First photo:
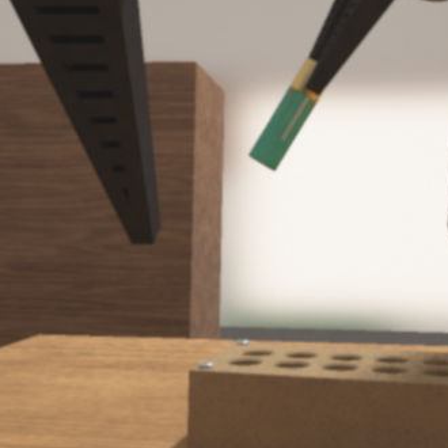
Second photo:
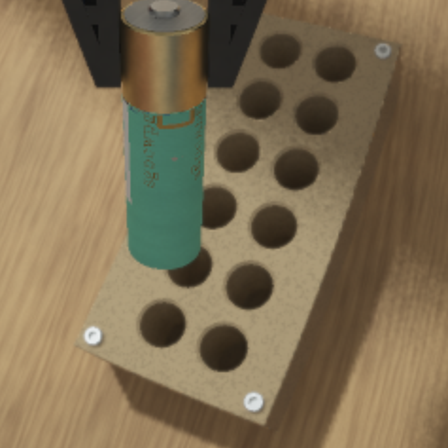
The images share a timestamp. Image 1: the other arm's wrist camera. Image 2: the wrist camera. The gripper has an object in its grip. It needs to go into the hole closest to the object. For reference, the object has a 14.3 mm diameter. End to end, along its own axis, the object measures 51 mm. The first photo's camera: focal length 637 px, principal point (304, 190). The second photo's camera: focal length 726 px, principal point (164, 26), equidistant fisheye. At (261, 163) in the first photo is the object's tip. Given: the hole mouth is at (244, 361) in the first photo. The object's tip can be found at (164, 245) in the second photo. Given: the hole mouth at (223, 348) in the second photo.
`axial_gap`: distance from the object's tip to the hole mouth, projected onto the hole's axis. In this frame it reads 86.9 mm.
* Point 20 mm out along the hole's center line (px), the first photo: (245, 315)
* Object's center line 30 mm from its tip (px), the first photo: (296, 105)
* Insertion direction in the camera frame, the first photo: [-0.01, 1.00, -0.06]
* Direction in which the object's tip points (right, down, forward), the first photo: [-0.52, 0.85, 0.05]
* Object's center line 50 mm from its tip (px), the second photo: (164, 13)
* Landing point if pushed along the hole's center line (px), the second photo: (235, 329)
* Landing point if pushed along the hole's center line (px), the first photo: (258, 363)

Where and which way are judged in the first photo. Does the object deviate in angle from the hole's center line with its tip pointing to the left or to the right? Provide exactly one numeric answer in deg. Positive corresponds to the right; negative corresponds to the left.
-30.0

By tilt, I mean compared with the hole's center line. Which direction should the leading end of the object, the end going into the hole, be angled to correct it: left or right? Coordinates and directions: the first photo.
right

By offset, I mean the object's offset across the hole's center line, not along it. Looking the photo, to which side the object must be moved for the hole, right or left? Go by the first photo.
Left

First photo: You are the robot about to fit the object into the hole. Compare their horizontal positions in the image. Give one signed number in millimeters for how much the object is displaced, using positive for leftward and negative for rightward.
-6.0 mm

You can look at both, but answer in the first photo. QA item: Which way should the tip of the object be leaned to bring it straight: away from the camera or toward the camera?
The tip should be leaned 9.3° toward the camera.

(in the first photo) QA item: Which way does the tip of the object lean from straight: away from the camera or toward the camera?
The tip leans 9.3° away from the camera.

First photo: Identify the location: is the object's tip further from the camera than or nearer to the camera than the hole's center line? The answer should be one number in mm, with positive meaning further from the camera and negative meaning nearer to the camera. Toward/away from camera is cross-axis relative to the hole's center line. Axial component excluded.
-3.1

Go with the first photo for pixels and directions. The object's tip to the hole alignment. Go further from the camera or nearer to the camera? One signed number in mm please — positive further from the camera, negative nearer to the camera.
3.1
